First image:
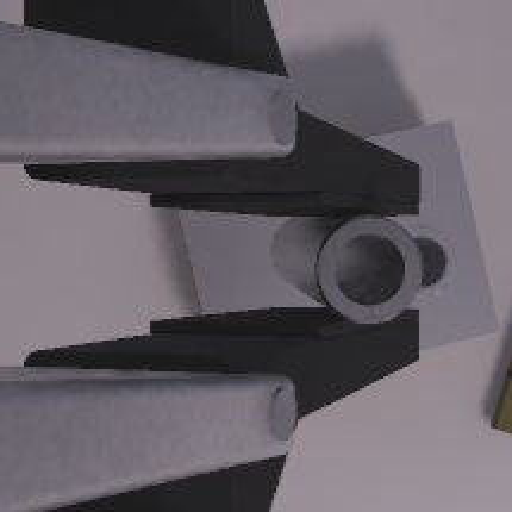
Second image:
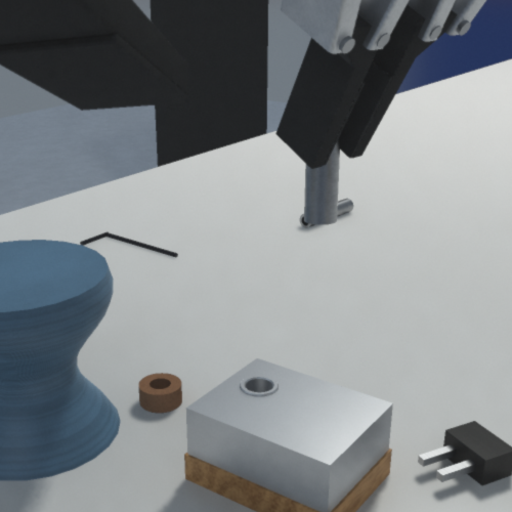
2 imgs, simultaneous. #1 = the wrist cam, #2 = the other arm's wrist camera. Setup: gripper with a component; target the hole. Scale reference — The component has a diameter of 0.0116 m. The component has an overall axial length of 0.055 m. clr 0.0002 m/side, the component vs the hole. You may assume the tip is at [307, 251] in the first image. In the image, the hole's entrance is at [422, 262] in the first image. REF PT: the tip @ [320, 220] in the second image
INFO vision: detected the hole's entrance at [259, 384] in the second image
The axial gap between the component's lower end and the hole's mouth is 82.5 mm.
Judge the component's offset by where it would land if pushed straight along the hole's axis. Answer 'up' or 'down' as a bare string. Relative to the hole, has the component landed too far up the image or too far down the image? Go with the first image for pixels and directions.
up
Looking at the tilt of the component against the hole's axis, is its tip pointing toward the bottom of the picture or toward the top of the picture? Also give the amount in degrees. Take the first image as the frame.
Up, 2 degrees
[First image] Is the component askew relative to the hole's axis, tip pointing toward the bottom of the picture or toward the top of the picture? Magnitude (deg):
Up, 2 degrees
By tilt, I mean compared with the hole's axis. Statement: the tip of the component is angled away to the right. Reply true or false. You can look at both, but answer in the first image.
false
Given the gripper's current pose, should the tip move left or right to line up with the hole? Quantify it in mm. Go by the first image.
Right, 33.0 mm
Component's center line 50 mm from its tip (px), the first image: [362, 267]
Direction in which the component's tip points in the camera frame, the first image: [-0.24, -0.04, 0.97]
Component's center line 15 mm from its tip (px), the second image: [321, 178]
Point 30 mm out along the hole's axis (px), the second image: [259, 321]
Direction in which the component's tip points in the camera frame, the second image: [0.02, 0.93, 0.37]
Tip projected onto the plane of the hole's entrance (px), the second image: [312, 418]
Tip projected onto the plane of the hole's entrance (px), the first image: [281, 252]
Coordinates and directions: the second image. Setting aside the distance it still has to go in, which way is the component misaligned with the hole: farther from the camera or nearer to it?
Nearer
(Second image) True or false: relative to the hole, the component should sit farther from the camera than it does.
True
